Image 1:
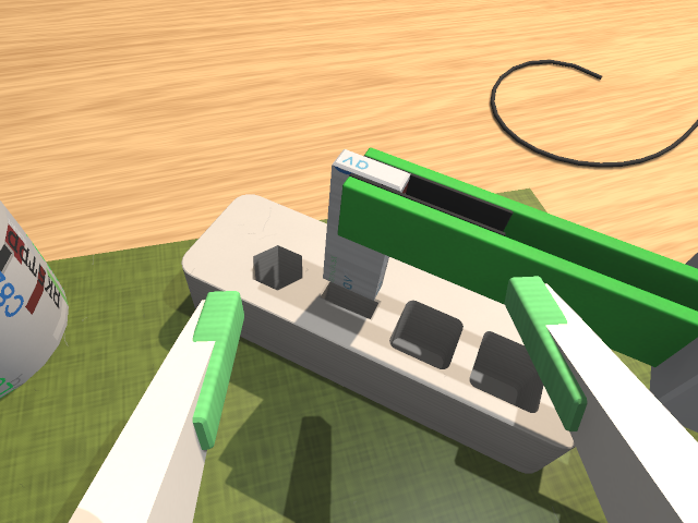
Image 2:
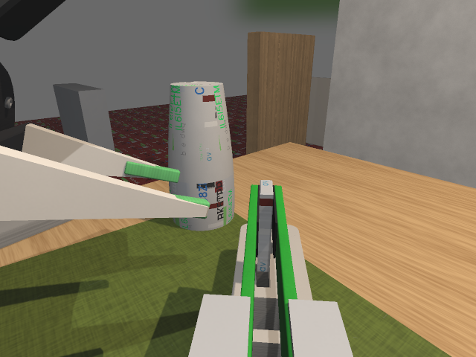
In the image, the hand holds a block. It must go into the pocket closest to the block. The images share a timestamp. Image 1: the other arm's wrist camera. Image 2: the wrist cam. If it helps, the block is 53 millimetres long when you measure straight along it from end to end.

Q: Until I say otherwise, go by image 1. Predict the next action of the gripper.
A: It's lined up and straight, so slide it straight in.
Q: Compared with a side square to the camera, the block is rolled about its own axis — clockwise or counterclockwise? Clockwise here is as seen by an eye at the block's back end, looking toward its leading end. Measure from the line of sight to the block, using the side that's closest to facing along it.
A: clockwise
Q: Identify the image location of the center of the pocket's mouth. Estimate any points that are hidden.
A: x=349, y=299
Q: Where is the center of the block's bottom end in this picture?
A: x=352, y=282
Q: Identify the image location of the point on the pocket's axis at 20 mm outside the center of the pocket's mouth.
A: x=355, y=266
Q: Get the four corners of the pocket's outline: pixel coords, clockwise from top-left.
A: x=330, y=280, x=379, y=301, x=370, y=318, x=320, y=296
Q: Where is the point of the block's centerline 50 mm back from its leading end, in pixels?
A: x=370, y=176
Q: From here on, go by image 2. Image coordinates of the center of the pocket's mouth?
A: x=262, y=275
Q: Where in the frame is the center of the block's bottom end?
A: x=263, y=262
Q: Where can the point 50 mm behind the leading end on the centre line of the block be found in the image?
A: x=266, y=191
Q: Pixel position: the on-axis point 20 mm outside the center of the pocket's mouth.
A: x=263, y=249
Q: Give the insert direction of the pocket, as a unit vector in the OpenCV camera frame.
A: [0.00, 0.92, 0.38]
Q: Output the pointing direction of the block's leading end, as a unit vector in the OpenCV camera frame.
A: [0.00, 0.92, 0.38]
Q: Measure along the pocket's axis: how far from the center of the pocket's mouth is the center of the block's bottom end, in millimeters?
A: 10 mm
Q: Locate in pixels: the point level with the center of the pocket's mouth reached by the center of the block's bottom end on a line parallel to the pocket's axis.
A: x=262, y=275
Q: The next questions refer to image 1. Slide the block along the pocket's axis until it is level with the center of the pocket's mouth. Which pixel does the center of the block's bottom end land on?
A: x=349, y=298
